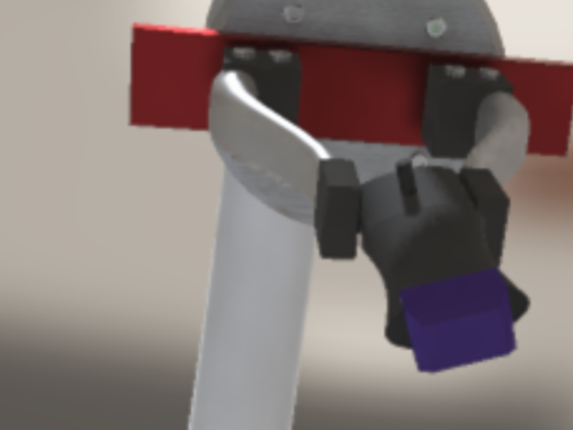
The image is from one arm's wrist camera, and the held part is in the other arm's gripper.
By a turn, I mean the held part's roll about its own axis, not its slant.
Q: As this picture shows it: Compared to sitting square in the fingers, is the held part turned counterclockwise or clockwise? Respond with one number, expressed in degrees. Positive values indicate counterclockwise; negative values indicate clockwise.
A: +17
